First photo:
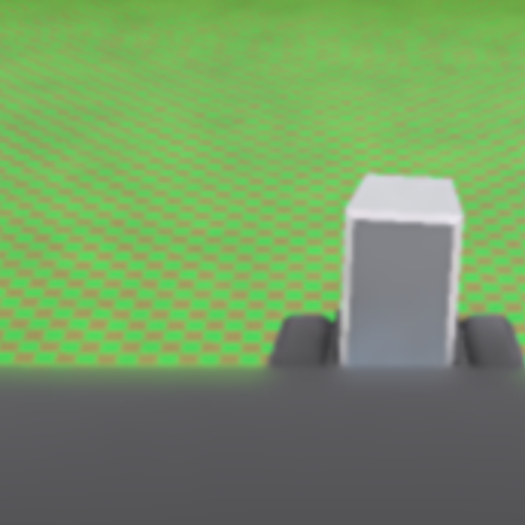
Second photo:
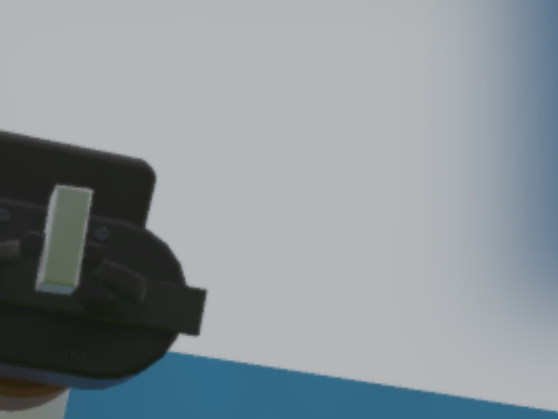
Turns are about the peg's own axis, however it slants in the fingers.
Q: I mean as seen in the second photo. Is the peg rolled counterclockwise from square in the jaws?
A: yes

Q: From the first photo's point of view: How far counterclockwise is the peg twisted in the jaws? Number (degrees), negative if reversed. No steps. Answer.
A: -3

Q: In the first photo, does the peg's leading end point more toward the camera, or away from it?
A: away

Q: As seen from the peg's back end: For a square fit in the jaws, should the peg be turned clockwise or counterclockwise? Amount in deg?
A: 3° counterclockwise

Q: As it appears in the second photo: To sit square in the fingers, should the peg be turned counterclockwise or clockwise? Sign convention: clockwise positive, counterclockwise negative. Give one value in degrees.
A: 3
